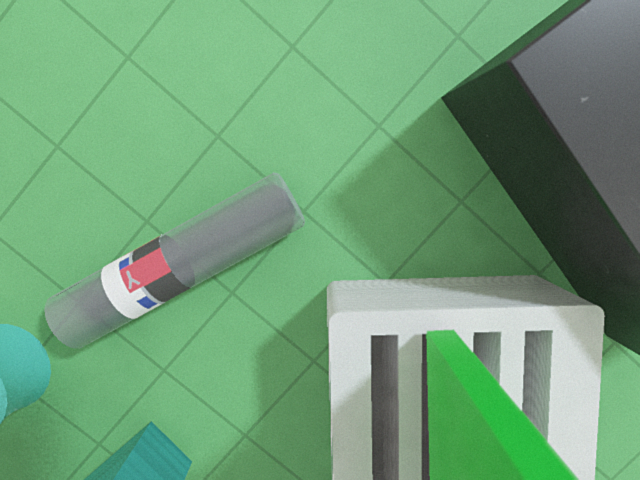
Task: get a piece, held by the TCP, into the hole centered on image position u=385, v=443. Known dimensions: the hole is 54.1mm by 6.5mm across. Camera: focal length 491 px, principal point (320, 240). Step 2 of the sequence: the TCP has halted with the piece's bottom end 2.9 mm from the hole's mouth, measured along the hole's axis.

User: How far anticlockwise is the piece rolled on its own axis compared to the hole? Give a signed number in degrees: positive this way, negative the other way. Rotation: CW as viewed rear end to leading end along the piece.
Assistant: 1

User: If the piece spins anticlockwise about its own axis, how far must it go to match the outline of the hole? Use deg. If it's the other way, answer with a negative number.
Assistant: -1

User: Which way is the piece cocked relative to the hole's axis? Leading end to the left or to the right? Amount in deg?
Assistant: 0°
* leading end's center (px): (441, 440)
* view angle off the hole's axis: 32°
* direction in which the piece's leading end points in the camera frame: [0.00, -0.15, 0.99]
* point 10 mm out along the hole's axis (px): (391, 468)
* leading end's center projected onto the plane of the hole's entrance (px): (438, 433)
